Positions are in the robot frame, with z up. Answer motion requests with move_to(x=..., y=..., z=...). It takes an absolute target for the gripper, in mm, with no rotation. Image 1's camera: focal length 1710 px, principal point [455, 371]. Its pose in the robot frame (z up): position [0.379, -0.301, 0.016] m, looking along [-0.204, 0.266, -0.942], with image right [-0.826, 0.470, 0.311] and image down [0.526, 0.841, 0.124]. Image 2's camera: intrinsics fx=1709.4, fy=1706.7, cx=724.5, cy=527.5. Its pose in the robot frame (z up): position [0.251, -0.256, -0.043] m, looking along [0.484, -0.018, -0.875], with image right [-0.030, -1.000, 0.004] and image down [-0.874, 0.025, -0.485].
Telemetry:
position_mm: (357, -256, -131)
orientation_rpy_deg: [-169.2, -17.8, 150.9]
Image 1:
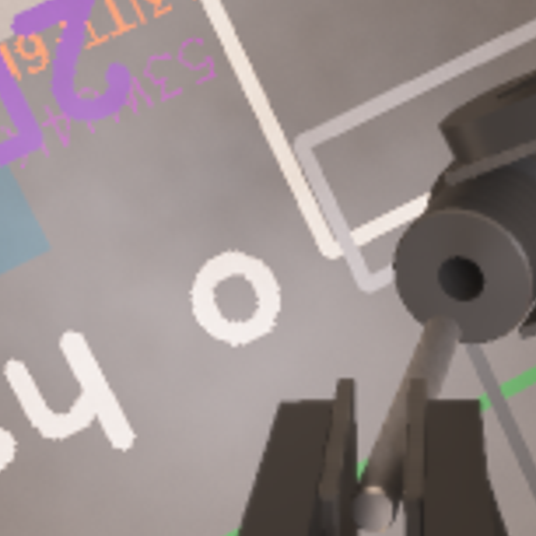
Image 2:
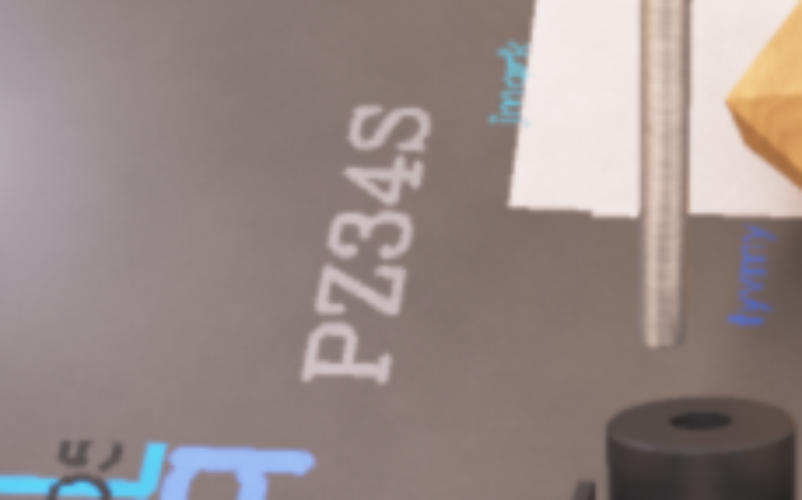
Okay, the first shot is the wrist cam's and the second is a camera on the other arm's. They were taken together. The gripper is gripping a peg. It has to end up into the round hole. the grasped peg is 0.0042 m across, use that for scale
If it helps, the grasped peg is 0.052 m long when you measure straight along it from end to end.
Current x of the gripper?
357 mm
